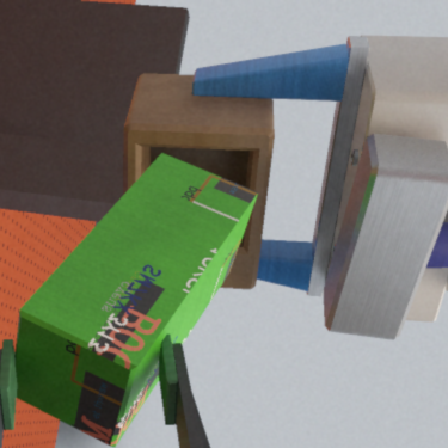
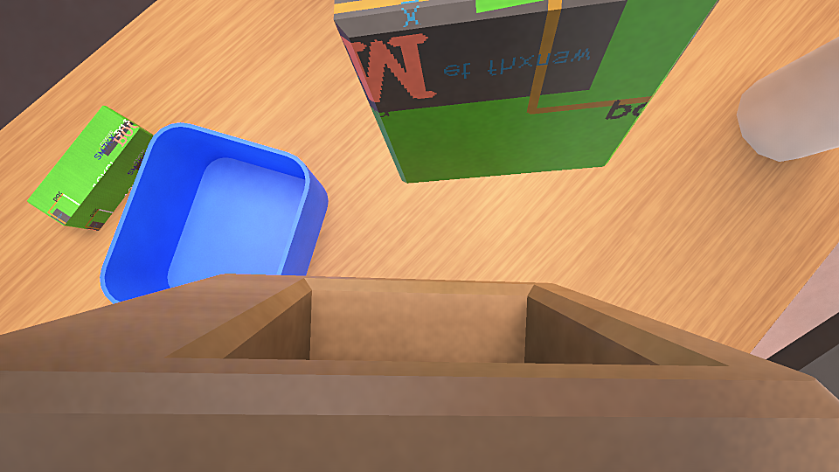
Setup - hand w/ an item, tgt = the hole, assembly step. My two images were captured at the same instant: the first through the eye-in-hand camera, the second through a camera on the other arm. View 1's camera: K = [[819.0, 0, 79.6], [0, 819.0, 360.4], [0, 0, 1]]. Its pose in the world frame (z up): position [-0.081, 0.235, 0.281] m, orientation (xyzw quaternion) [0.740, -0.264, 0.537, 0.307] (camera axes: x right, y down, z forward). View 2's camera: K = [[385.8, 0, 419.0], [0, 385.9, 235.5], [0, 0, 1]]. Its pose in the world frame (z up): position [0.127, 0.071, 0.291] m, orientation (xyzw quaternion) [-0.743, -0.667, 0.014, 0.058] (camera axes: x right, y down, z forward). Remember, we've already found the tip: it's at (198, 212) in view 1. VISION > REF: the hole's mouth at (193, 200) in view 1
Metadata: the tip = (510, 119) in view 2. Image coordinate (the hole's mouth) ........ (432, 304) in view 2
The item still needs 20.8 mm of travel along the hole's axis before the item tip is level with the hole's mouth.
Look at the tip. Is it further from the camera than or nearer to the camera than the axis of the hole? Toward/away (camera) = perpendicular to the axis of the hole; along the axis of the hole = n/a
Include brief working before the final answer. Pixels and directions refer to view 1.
View 1: tip at (198, 212), hole at (193, 200)
View 2: tip at (510, 119), hole at (432, 304)
Let g be the gap along the axis, d the offset away from view 1's camera, and s the offset to the right in view 1
s ≈ 1.7 mm
In view 1 it looks 3.3 mm out along the axis: 0.48 g + 0.88 d - 0.01 s = 3.3
In view 2 it looks 20.2 mm out along the axis: 0.98 g - 0.01 d - 0.2 s = 20.2
Solving: g = 20.9 mm, d = -7.6 mm
Final answer: nearer
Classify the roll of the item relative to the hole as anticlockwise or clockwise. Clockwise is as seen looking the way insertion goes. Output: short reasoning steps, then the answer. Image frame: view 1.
Across its tip, its midline runs from (155, 194) to (241, 231)
Matched to the hole, that would run from (154, 203) to (243, 223)
So it's rolled about 12° clockwise
Final answer: clockwise
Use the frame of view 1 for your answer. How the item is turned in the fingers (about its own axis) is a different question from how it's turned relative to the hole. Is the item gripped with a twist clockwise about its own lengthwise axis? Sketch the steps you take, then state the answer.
Across its tip, its midline runs from (155, 194) to (241, 231)
Square in the fingers, that would run from (154, 202) to (243, 224)
So it's rolled about 11° clockwise
Final answer: yes
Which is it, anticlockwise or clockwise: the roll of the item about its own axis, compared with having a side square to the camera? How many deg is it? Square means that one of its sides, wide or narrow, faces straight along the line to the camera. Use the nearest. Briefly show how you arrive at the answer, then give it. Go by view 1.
Across its tip, its midline runs from (155, 194) to (241, 231)
Square to the camera, that would run from (160, 184) to (235, 241)
So it's rolled about 17° anticlockwise
Final answer: 17° anticlockwise
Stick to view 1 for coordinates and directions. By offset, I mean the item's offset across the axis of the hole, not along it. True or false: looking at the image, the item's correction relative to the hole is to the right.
False
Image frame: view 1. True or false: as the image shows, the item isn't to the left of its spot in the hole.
True
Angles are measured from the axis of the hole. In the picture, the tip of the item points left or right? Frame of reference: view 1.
right
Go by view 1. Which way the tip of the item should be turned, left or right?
It should be turned to the left.
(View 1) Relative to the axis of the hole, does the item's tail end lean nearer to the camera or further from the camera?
further
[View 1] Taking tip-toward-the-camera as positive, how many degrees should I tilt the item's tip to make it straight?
-3 degrees
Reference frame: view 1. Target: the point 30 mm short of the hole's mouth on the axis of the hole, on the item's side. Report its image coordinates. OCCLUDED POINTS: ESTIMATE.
(187, 251)
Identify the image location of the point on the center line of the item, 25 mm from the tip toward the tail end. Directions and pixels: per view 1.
(163, 258)
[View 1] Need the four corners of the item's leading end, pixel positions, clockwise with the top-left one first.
(165, 155), (255, 192), (228, 267), (147, 231)
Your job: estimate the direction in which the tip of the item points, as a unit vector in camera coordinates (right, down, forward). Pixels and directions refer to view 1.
[0.47, -0.61, 0.64]
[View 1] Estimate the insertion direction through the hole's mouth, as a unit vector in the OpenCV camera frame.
[0.16, -0.64, 0.76]
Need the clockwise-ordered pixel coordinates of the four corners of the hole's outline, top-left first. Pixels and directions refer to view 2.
(203, 349), (312, 279), (527, 285), (689, 357)
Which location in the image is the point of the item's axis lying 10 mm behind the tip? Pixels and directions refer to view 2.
(502, 45)
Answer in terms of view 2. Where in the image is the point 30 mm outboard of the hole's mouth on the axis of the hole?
(442, 38)
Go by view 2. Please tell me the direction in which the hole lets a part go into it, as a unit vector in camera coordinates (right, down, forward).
[-0.04, 1.00, 0.02]
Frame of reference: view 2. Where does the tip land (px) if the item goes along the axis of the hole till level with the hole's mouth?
(502, 309)
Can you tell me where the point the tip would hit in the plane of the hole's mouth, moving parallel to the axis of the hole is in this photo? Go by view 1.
(201, 179)
